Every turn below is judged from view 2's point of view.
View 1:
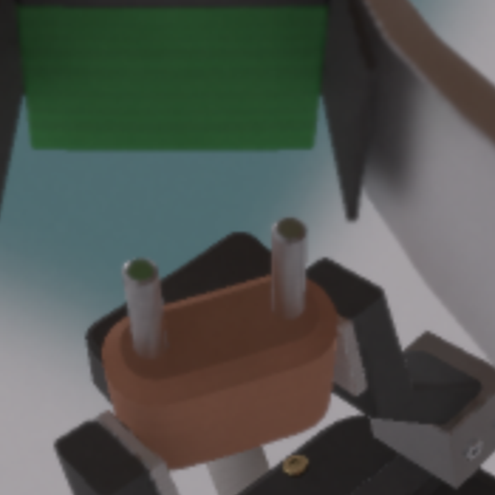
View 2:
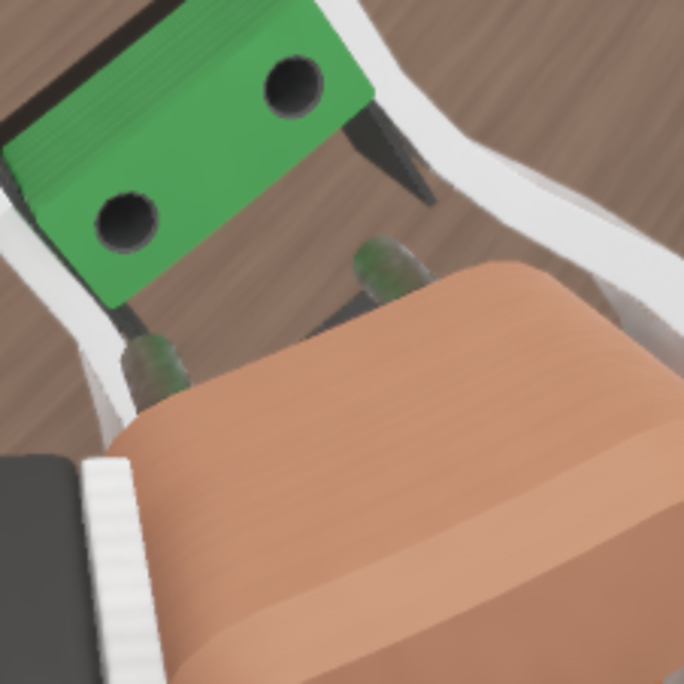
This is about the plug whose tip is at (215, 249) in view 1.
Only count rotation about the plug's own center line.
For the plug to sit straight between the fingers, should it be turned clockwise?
yes

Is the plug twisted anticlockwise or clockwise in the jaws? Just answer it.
anticlockwise
